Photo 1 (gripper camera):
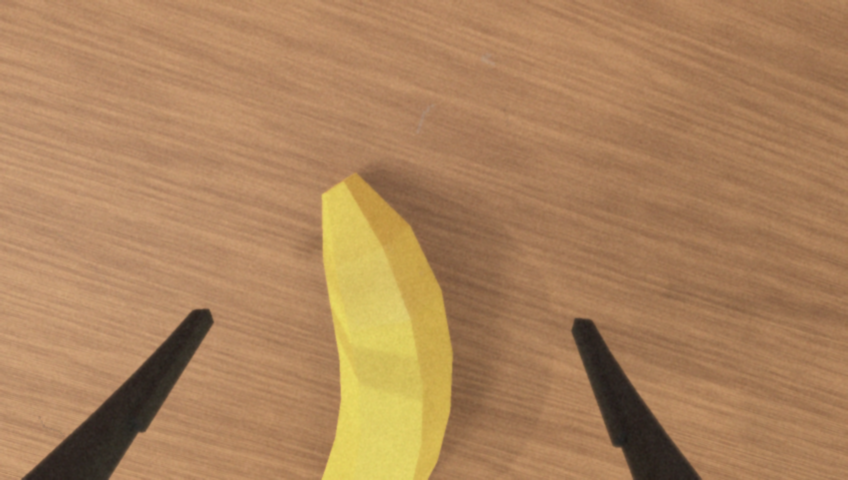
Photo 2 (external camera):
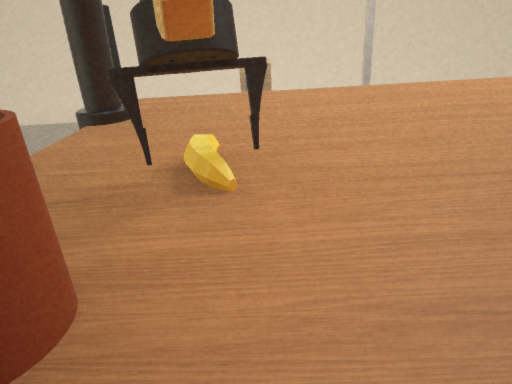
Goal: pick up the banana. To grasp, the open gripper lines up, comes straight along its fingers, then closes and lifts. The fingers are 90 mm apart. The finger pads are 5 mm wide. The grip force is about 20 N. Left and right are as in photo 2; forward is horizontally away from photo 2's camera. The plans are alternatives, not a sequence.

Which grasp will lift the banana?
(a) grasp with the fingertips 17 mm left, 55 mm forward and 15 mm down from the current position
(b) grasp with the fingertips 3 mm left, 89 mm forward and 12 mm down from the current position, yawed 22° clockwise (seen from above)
(a)

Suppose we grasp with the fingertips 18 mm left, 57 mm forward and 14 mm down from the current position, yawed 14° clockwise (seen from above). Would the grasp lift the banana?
Yes.

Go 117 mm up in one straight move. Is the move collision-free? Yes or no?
Yes

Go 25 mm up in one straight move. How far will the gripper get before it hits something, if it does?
All the way

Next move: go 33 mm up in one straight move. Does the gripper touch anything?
No
